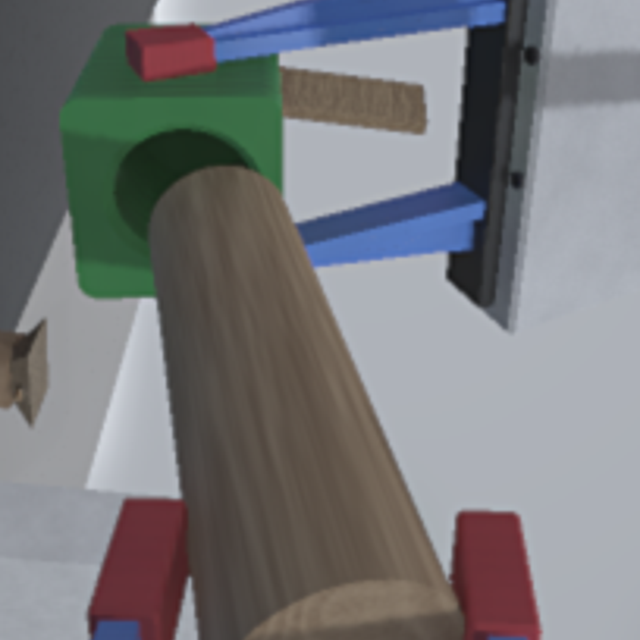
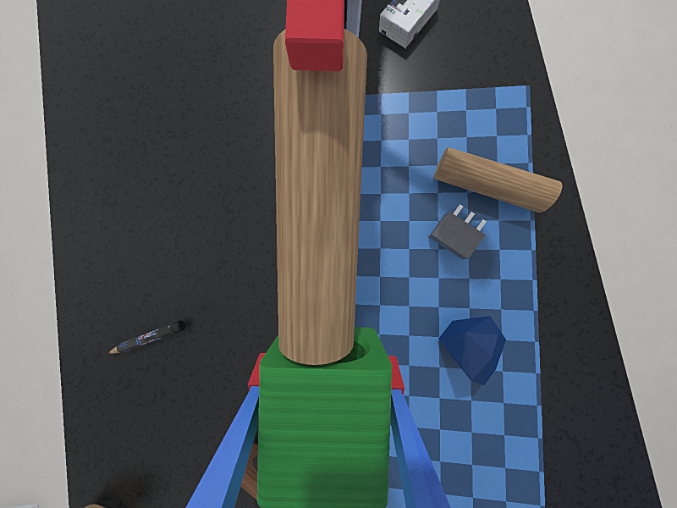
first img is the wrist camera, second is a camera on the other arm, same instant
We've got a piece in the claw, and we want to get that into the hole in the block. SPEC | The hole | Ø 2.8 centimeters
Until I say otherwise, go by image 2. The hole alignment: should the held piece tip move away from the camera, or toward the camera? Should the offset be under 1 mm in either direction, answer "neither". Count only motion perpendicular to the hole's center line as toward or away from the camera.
away
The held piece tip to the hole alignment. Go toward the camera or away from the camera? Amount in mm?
away, 7 mm
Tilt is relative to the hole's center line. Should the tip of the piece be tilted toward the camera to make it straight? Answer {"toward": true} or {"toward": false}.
{"toward": true}
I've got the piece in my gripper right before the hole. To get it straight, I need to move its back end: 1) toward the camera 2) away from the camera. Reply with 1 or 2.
2
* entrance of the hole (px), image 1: (184, 197)
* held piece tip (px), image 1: (220, 229)
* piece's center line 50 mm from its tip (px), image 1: (266, 398)
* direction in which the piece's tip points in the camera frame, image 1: [-0.27, -0.38, 0.88]
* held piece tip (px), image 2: (316, 340)
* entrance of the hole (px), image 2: (330, 344)
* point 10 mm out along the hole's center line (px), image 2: (331, 320)
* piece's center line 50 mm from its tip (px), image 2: (318, 205)
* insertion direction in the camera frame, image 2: [-0.03, 1.00, 0.02]
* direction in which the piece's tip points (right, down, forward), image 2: [-0.03, 0.98, 0.19]
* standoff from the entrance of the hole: 4 mm
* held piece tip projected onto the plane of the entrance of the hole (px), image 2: (316, 351)
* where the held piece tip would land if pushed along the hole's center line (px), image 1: (221, 218)
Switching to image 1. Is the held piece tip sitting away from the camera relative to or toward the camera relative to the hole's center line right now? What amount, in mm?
away, 4 mm
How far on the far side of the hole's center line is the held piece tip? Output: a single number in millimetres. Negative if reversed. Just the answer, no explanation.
4
